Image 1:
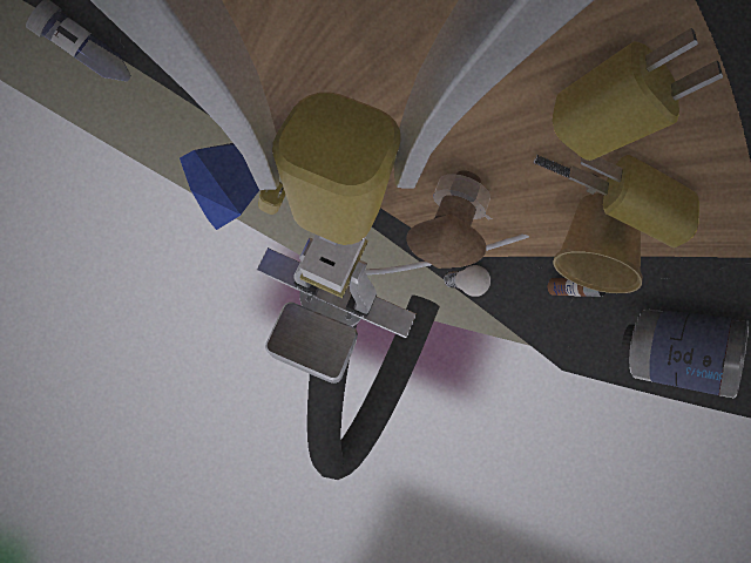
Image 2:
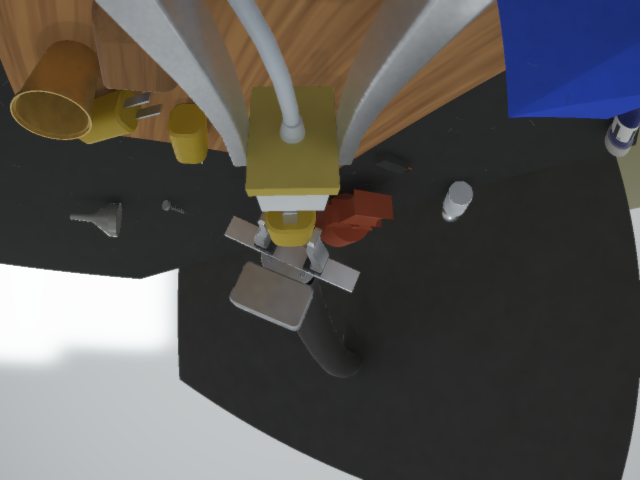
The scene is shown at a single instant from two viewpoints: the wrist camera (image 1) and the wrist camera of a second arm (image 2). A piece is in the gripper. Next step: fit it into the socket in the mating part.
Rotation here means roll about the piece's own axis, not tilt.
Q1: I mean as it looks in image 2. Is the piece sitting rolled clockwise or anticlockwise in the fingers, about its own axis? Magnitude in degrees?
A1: anticlockwise, 25.5°
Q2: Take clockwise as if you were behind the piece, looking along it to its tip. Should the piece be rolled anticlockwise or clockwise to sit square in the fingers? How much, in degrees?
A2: anticlockwise, 25.5°
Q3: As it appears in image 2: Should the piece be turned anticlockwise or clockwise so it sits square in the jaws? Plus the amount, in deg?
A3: clockwise, 25.5°
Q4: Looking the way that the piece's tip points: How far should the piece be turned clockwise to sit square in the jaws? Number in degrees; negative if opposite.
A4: -25.5
